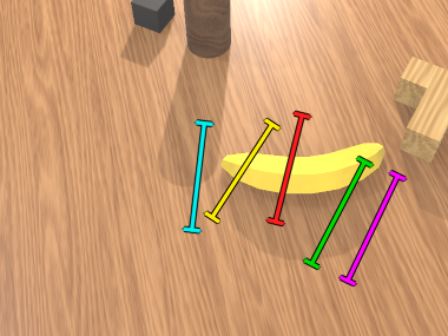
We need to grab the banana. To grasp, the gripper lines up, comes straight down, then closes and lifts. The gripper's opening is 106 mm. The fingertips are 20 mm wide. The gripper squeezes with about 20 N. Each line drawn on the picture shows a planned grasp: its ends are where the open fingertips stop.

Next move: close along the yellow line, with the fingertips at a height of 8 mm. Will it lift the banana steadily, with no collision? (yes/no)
yes
